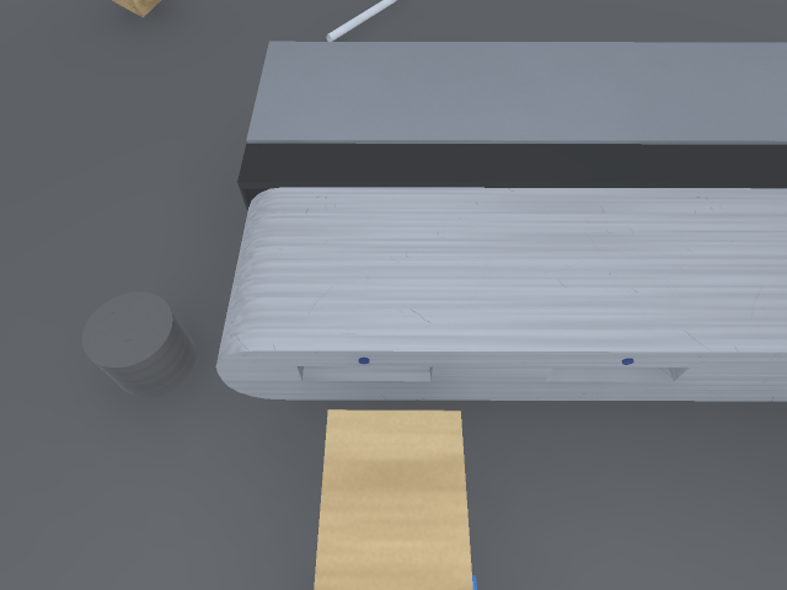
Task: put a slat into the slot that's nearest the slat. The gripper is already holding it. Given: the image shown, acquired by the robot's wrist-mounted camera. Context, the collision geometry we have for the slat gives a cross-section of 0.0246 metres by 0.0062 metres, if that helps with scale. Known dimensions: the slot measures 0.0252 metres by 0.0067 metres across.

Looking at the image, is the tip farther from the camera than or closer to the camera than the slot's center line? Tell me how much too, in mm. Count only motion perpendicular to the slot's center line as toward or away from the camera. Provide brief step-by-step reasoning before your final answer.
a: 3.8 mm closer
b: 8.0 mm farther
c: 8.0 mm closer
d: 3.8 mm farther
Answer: Tip at (394, 415), slot at (365, 374)
Gap along the axis ≈ 6.7 mm
Pushed straight in, it lands at (394, 382)
Its miss has a component of 8.1 px farther from the camera
Scale that way ≈ 2.12 px/mm
Offset = 8.1 / 2.12 = 3.8 mm
Final answer: d
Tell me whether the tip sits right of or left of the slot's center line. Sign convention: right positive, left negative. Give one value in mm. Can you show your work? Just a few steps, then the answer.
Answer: Tip at (394, 415), slot at (365, 374)
Gap along the axis ≈ 6.7 mm
Pushed straight in, it lands at (394, 382)
Its miss has a component of 28.9 px right
Scale that way ≈ 5.15 px/mm
Offset = 28.9 / 5.15 = 5.6 mm
Final answer: 5.6
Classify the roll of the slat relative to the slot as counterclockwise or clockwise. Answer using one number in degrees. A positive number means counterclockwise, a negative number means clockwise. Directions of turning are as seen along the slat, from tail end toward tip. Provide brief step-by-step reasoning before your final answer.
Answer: Across its tip, its midline runs from (329, 415) to (459, 415)
Matched to the slot, that would run from (329, 415) to (459, 415)
So it's rolled about 0°
Final answer: 0
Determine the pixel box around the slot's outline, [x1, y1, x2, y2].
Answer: [296, 366, 432, 381]
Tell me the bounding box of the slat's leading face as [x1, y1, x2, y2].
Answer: [327, 409, 460, 421]
